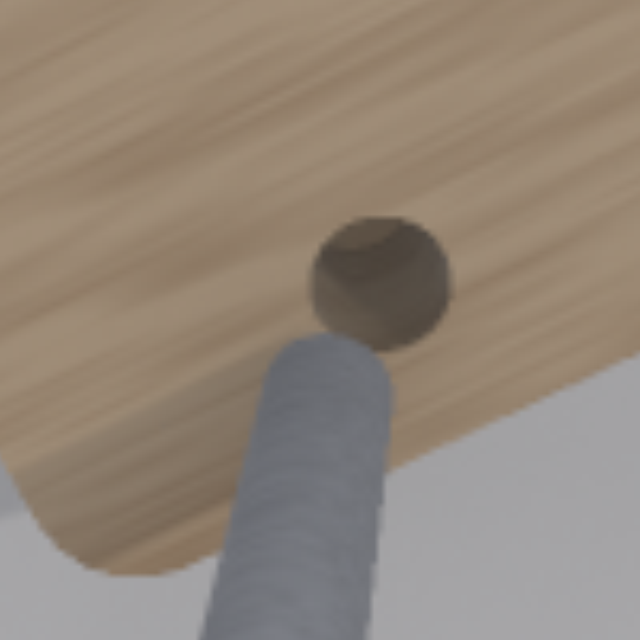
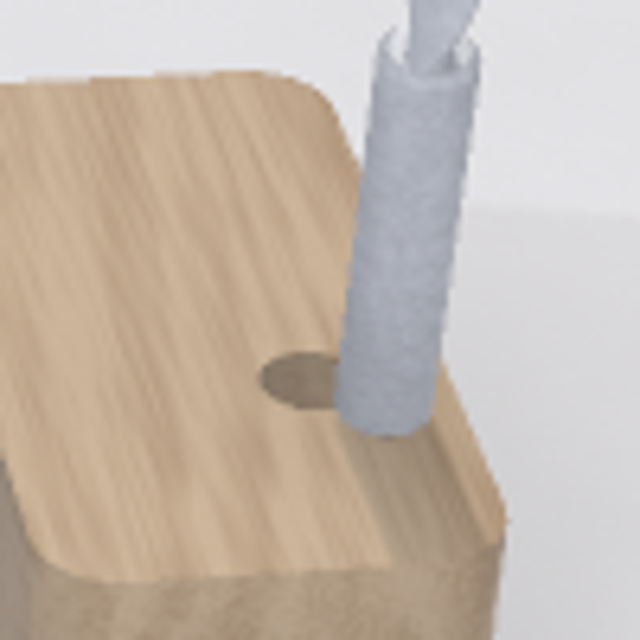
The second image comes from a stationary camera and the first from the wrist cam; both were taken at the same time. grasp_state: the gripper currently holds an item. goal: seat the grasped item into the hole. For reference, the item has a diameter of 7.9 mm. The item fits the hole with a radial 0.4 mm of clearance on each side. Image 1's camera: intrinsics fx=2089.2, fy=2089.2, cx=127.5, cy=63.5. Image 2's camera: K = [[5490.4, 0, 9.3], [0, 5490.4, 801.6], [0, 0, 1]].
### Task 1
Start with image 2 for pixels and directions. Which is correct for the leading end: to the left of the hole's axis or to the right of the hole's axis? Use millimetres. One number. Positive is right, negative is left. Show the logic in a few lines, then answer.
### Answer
Leading end at [381, 410], hole at [312, 381]
Gap along the axis ≈ 0.7 mm
Pushed straight in, it lands at [381, 417]
Its miss has a component of 71.4 px right
Scale that way ≈ 12.55 px/mm
Offset = 71.4 / 12.55 = 5.7 mm
Final answer: 5.7
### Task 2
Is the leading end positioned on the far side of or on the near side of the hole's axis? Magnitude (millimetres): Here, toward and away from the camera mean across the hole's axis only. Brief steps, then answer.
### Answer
Image 2: leading end at [381, 410], hole at [312, 381]
Image 1: leading end at [329, 388], hole at [380, 284]
Let g be the gap along the axis, d the offset away from image 2's camera, and s the offset to the right in image 2
s ≈ 5.7 mm
In image 2 it looks -1.8 mm out along the axis: 0.84 g + 0.54 d = -1.8
In image 1 it looks -4.8 mm across the axis (right is positive): 0.99 d - 0.1 s = -4.8
Solving: g = 0.6 mm, d = -4.3 mm
Final answer: 4.3 mm to the near side
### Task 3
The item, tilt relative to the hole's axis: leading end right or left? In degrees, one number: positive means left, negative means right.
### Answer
1
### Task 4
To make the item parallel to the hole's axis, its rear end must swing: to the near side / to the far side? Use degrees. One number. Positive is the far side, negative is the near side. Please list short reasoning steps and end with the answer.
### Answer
If it were straight, the item would be seen about 57° from end-on
It's seen about 48° from end-on
Its rear end leans 57 - 48 = 9° to the near side, so its leading end points to the far side
Final answer: 9
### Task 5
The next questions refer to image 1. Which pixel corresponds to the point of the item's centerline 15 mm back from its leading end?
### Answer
[308, 505]
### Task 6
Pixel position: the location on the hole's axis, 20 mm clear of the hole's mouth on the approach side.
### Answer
[420, 412]
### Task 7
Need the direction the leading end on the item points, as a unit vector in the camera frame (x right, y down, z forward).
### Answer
[0.17, -0.27, 0.95]
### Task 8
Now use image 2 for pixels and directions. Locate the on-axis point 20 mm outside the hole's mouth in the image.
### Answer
[332, 165]
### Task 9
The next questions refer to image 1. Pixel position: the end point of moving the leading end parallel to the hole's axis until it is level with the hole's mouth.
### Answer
[328, 384]
